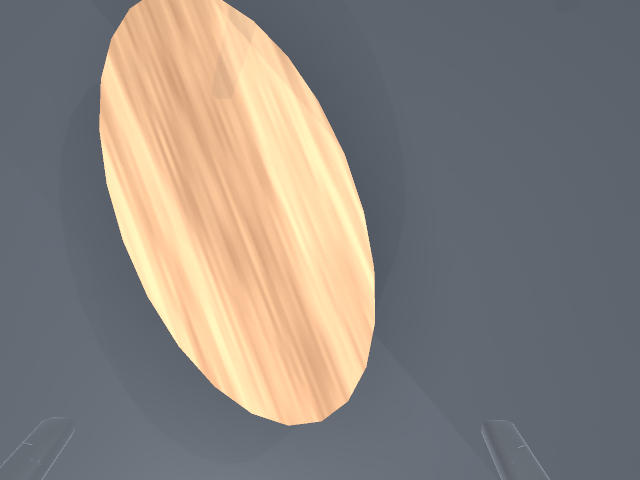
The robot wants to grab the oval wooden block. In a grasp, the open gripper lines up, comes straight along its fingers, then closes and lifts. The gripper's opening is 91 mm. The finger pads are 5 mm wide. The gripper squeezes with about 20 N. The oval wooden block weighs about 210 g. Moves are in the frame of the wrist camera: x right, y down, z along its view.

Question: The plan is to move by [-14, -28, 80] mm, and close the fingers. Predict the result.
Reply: It's held firmly, and lifts cleanly.
